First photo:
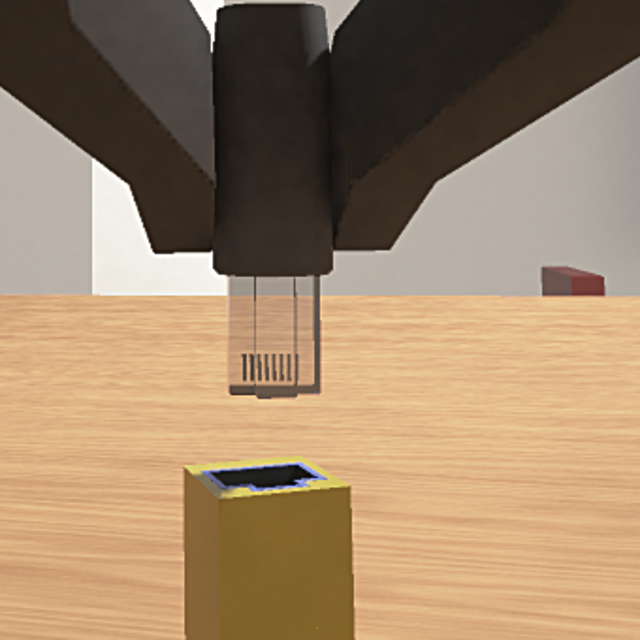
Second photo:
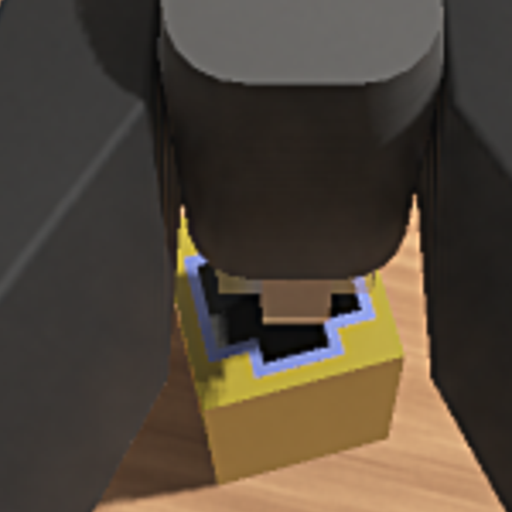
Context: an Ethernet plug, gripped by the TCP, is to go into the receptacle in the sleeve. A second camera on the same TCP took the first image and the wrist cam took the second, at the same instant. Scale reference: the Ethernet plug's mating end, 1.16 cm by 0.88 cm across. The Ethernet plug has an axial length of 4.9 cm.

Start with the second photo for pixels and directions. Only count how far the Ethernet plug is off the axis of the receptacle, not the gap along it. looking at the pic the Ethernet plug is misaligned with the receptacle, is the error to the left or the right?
to the right

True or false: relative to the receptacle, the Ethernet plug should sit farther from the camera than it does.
True

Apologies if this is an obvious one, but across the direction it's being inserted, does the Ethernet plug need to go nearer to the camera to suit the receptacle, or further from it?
further

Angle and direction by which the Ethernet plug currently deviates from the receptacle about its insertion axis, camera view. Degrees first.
15° clockwise

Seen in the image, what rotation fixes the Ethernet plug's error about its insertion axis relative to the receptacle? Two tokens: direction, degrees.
anticlockwise 15

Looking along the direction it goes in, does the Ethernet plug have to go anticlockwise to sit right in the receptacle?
Yes

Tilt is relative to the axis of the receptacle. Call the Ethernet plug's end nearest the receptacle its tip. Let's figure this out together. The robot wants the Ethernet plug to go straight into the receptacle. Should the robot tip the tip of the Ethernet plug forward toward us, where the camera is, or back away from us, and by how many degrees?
Forward toward us, 2 degrees.

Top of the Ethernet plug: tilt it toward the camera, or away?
Away

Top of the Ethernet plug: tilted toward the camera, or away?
Toward
